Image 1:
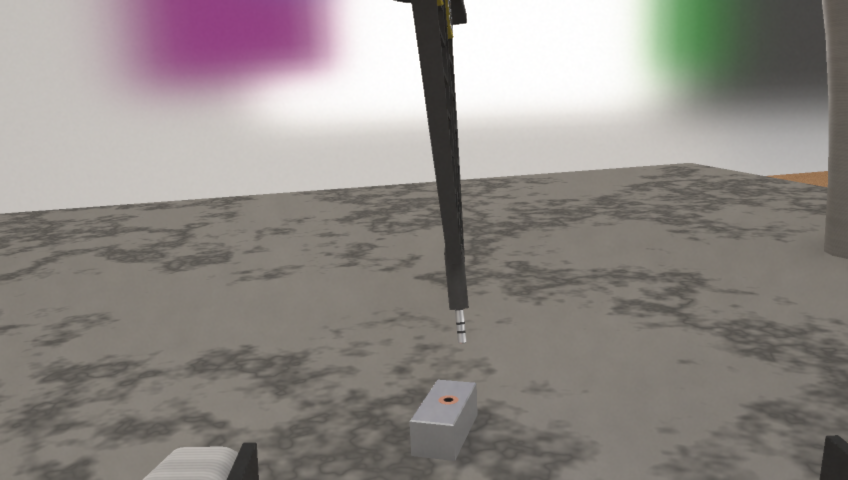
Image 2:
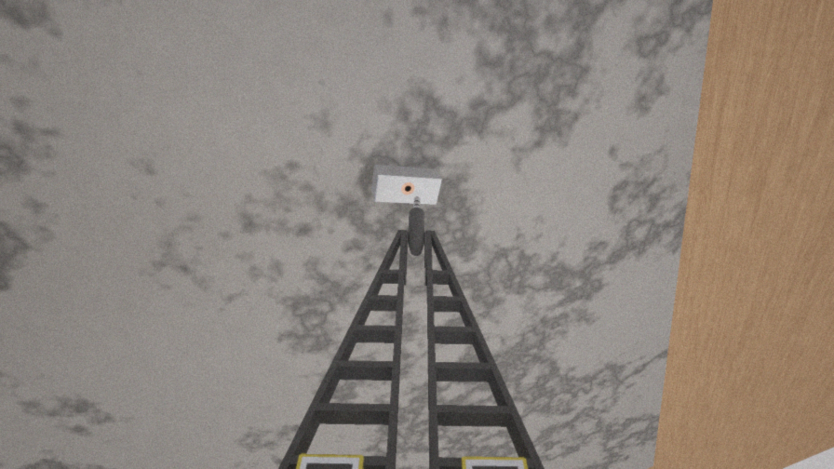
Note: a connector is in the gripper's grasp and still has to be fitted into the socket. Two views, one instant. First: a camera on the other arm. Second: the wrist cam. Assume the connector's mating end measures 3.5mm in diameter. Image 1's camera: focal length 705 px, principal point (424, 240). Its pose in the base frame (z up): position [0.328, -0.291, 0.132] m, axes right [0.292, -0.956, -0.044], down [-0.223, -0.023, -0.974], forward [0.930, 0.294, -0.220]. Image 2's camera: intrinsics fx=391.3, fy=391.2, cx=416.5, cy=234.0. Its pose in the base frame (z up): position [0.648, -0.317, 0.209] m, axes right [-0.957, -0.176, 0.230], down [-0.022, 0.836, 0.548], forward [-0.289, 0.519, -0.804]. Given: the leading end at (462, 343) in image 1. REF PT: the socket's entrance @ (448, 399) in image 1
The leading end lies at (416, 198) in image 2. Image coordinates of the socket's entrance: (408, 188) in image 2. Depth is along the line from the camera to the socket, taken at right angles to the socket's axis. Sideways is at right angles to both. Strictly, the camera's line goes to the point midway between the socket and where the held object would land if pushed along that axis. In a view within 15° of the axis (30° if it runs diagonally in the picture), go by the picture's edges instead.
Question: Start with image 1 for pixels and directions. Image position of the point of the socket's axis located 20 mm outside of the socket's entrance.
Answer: (446, 354)
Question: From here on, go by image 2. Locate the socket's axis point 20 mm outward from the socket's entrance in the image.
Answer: (415, 204)
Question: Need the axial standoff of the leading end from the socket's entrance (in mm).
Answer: 24.6 mm
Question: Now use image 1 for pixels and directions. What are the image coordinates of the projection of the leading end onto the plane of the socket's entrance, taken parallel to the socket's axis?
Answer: (464, 399)
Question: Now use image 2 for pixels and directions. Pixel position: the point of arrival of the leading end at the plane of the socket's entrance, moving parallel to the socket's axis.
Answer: (407, 178)
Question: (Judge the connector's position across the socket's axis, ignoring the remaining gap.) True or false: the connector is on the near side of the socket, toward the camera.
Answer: True
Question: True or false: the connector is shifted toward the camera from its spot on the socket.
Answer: True
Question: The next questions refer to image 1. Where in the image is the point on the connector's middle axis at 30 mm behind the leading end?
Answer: (455, 269)
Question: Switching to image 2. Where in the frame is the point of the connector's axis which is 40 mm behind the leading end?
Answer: (416, 246)
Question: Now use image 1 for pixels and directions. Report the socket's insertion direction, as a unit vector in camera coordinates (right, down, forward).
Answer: [0.04, 0.97, 0.22]
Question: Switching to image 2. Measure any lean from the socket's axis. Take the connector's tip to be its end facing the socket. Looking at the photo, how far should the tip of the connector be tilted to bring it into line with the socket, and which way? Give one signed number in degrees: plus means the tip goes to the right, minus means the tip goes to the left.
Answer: -14°
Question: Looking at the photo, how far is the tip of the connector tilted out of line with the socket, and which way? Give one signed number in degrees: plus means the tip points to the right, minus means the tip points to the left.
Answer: 14°
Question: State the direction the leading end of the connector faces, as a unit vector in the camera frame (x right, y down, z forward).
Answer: [0.01, -0.63, 0.78]
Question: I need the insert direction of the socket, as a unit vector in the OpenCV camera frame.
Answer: [-0.23, -0.55, 0.80]
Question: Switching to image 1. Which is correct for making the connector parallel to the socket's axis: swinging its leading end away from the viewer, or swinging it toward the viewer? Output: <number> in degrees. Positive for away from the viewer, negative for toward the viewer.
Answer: 14
